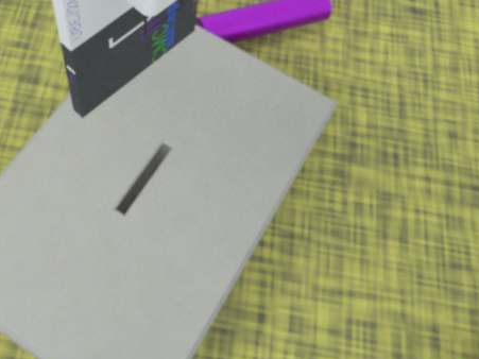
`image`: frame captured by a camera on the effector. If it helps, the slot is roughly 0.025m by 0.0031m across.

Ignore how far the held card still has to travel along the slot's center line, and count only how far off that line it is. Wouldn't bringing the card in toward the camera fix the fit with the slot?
No
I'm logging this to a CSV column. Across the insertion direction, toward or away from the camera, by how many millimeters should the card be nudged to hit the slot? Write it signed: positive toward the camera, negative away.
-16.8
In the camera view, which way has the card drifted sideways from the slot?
To the left
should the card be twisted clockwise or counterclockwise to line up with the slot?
counterclockwise
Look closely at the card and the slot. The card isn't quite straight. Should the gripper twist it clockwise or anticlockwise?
anticlockwise
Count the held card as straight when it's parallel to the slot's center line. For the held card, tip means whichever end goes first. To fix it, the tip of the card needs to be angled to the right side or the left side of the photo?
It needs to be angled to the left side.
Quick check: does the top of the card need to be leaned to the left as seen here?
No.
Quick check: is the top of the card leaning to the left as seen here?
Yes.
